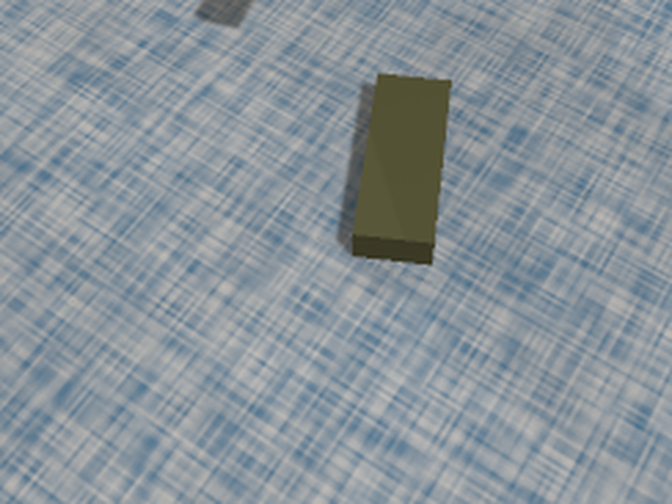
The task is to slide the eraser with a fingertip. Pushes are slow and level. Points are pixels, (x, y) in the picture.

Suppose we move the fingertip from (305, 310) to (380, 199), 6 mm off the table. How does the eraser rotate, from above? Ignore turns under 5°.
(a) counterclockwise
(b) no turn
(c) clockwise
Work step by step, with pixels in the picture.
In the picture, it goes mostly up.
The center of mass is at (403, 165).
The push's line passes through the center of mass.
Pushing up, through the center of mass, slides it with almost no turn.
Answer: b
